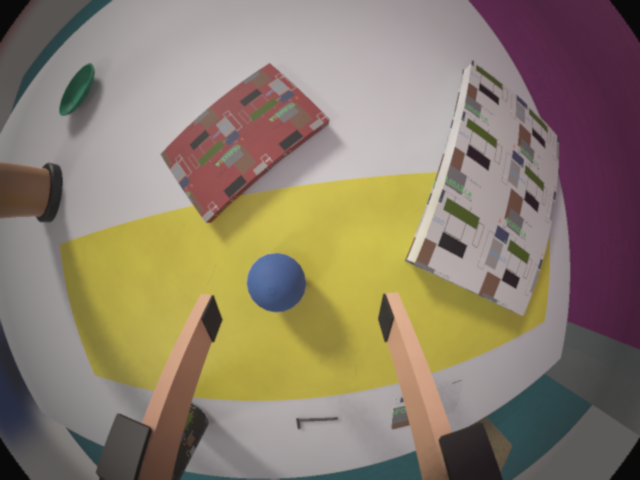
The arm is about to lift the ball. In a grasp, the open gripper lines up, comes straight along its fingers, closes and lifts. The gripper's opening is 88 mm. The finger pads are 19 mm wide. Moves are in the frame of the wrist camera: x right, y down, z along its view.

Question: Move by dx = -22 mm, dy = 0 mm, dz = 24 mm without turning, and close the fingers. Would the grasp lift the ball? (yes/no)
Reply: no

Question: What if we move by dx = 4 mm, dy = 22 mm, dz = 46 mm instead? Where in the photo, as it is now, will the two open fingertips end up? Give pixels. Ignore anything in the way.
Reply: [250, 319] and [368, 317]

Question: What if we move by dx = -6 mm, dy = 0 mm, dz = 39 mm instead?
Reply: [232, 291] and [357, 290]

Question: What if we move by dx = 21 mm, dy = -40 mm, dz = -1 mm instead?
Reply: [251, 235] and [419, 232]

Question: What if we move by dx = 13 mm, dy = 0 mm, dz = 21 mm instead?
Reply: [251, 299] and [391, 296]
